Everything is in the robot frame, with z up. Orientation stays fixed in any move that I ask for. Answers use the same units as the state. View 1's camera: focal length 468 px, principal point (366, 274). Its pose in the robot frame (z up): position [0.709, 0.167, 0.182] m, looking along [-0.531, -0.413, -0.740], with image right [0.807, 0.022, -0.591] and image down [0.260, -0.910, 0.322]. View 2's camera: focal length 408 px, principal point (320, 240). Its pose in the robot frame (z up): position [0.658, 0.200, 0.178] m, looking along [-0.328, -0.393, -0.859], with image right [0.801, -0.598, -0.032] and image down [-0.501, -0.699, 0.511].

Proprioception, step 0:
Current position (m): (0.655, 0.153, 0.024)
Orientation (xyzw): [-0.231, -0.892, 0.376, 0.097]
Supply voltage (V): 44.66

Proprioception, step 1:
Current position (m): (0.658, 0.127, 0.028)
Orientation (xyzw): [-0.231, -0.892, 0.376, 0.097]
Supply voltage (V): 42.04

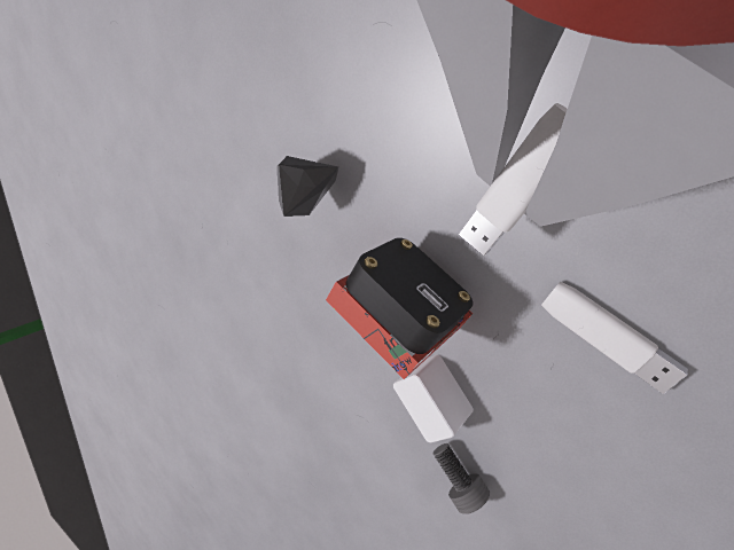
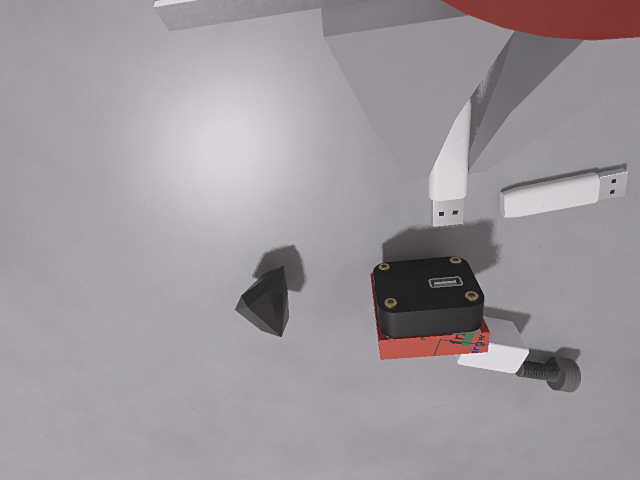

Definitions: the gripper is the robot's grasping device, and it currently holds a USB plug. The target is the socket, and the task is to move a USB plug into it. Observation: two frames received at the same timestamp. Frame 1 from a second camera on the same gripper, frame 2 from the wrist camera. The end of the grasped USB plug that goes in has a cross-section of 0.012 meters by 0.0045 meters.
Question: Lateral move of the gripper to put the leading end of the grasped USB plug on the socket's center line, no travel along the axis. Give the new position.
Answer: (0.658, 0.127, 0.028)
